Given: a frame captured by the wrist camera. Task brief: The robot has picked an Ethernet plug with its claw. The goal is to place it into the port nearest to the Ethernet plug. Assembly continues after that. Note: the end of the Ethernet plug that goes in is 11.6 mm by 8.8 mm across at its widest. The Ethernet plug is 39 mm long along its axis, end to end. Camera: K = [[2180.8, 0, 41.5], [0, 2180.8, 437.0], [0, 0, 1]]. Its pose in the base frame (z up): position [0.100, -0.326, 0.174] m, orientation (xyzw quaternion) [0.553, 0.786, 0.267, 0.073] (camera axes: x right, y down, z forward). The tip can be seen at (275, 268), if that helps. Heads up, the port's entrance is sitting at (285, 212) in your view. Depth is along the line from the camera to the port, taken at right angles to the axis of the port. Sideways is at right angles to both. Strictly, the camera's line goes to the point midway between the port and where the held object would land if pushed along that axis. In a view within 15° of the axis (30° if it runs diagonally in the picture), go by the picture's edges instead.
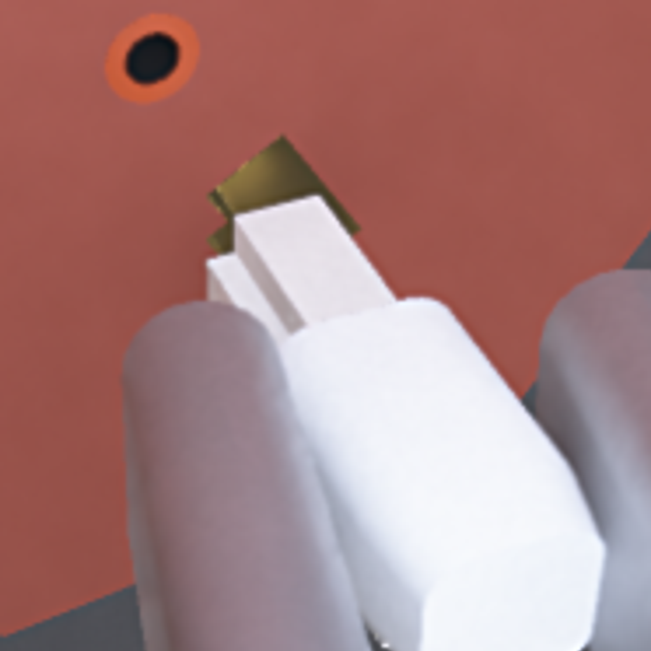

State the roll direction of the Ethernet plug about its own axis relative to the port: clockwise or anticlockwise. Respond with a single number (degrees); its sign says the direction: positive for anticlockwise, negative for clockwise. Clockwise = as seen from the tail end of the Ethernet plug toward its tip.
-32

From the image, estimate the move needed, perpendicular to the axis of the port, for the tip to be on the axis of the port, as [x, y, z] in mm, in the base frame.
[-2.8, 1.1, 0.1]

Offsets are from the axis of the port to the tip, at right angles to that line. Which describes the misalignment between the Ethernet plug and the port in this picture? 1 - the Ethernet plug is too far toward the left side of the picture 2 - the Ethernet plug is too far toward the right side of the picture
1

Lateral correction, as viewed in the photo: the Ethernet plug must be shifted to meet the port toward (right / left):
Right

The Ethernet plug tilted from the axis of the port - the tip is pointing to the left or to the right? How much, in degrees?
0 deg

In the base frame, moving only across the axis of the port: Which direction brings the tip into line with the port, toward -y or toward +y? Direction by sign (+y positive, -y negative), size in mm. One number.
1.1

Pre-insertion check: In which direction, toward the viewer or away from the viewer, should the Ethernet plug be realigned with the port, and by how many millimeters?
Toward the viewer, 0.6 mm

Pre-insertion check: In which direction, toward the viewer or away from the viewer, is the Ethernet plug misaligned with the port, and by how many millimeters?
Away from the viewer, 0.6 mm

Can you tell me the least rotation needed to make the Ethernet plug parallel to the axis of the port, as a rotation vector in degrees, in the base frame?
[0, 0, 0]

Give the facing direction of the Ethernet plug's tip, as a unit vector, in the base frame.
[-0.09, -0.17, -0.98]

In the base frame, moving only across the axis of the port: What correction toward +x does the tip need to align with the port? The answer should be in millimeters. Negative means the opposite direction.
-2.8

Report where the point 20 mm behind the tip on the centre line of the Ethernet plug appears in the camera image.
(386, 429)

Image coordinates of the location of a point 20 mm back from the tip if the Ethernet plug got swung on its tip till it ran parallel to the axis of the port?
(385, 430)

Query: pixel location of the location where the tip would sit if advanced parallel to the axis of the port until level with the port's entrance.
(257, 240)

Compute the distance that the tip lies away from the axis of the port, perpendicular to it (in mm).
3.0
